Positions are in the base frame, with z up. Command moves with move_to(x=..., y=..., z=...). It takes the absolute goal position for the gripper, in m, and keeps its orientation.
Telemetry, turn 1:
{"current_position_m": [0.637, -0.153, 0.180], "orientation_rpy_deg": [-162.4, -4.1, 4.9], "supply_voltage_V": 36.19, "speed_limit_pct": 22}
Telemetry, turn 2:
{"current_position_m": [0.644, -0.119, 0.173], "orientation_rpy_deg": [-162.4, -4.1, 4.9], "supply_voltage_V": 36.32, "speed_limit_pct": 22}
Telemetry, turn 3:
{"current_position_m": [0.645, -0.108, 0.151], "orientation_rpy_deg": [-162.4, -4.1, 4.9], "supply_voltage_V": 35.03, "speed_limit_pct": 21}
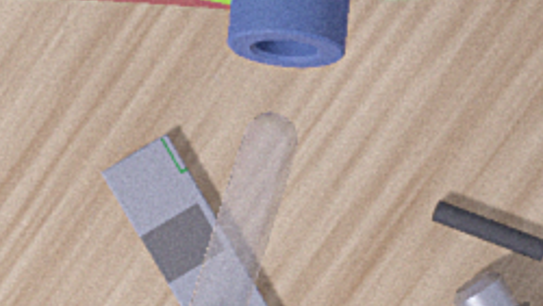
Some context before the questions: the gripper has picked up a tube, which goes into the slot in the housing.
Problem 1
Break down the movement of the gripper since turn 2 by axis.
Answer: [0.001, 0.011, -0.022]
